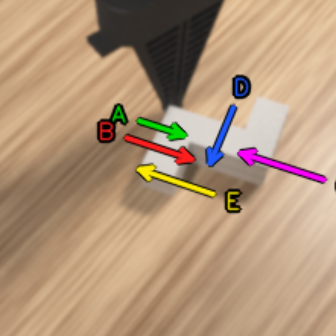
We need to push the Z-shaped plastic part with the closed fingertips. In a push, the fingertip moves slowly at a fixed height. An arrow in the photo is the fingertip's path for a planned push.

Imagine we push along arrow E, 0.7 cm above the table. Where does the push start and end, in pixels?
From (213, 194) to (139, 169)

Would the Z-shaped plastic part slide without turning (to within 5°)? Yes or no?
No
